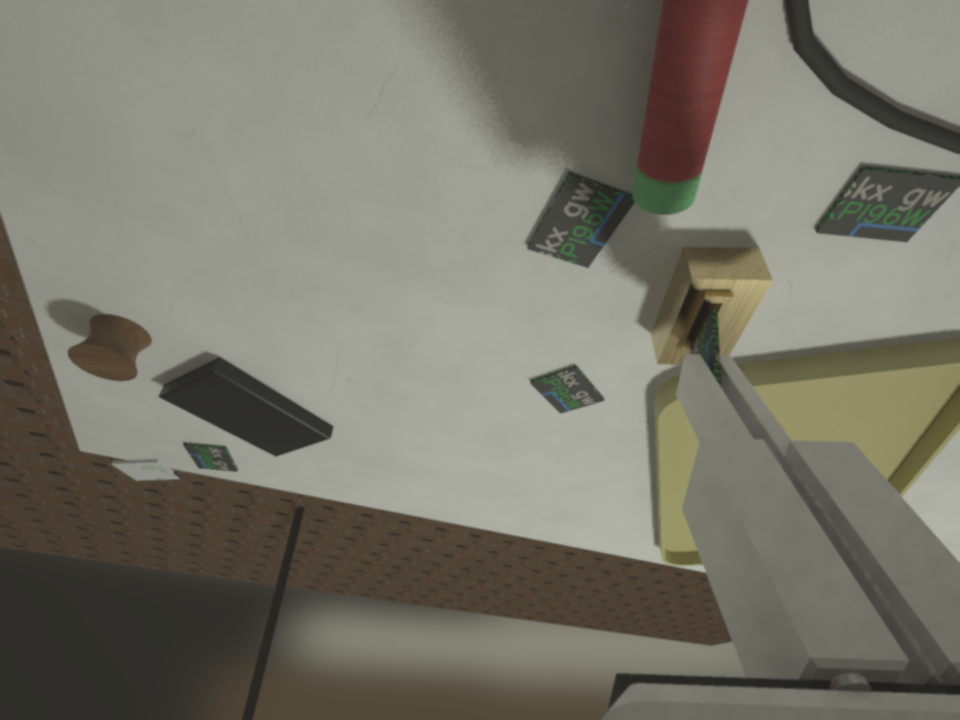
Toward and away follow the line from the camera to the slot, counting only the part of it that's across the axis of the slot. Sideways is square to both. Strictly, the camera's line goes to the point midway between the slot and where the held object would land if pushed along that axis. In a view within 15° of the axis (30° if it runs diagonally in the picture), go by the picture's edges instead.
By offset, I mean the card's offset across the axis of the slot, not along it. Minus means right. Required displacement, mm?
-1.0 mm
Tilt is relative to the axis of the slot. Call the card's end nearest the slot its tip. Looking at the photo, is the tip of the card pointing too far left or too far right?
It's pointing too far right.
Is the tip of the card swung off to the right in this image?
Yes.
